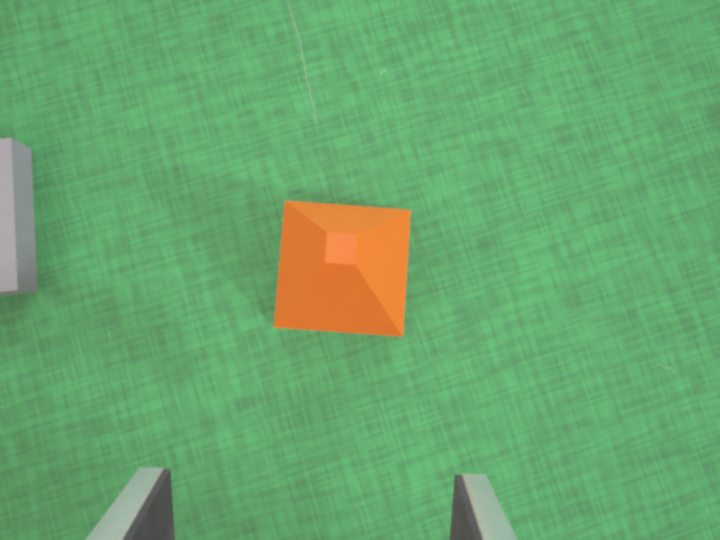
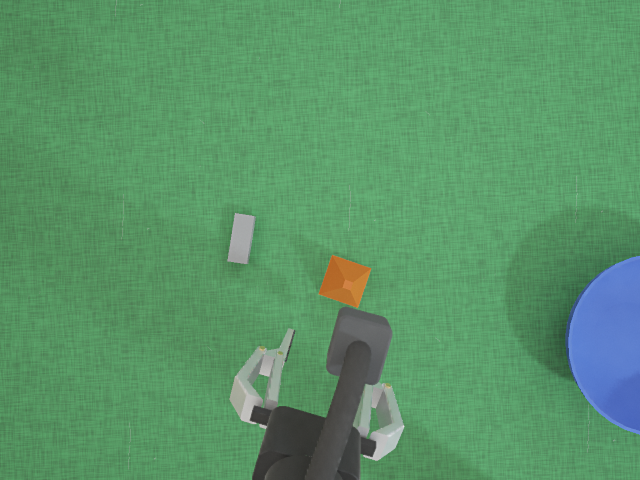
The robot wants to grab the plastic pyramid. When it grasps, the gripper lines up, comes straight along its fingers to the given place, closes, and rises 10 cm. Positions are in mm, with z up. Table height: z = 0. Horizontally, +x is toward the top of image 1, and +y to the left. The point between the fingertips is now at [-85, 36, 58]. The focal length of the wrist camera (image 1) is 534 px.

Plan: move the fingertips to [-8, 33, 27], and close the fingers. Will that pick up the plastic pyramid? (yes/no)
yes

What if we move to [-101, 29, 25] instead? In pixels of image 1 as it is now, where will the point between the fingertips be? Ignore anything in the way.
[345, 526]

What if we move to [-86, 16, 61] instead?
[406, 516]
